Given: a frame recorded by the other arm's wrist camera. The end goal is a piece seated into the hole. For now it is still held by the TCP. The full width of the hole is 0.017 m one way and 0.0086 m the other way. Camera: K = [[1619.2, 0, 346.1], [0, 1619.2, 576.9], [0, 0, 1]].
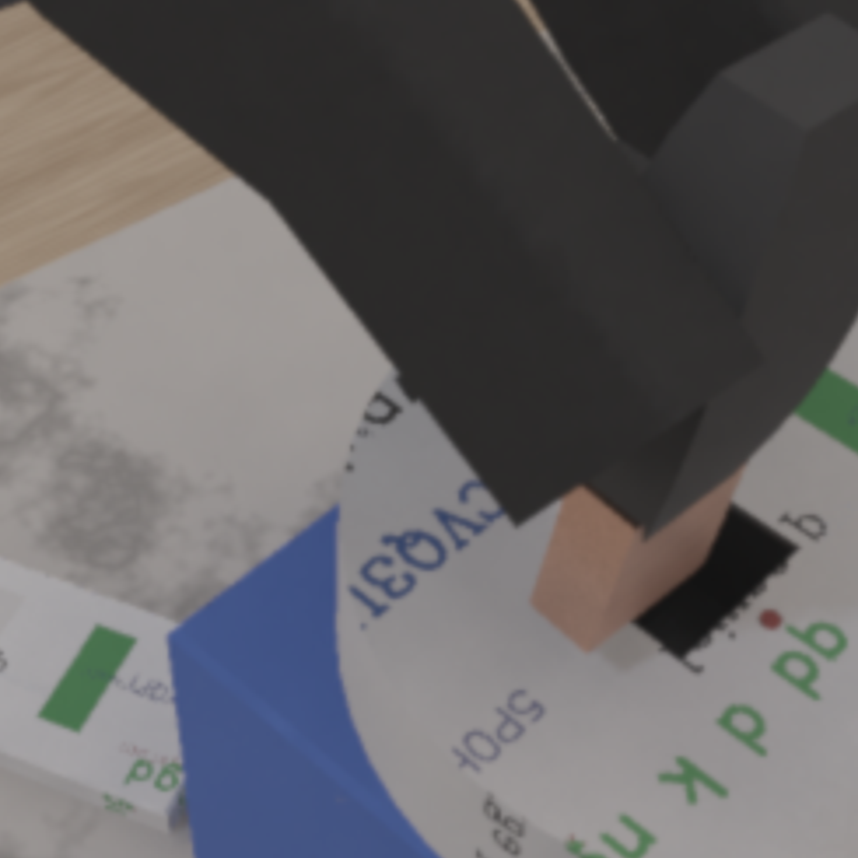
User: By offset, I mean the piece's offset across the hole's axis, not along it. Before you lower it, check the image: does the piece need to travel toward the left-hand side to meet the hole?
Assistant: No
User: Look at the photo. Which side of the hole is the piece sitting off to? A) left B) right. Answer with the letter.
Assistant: A
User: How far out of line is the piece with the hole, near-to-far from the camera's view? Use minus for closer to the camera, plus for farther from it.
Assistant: -9.8 mm
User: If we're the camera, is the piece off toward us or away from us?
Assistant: toward us
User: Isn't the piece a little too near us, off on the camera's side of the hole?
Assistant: Yes
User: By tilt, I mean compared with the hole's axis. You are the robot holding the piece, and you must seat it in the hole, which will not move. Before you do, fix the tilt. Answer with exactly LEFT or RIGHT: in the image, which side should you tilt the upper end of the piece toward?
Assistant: LEFT
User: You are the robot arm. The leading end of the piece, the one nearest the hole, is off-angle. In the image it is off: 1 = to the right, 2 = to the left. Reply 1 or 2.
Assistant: 2
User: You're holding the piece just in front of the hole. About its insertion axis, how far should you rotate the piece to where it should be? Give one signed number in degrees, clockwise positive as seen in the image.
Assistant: -2°
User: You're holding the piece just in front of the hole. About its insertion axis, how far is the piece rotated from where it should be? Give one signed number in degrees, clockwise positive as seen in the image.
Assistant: +2°
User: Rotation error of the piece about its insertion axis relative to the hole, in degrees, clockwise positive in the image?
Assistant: +2
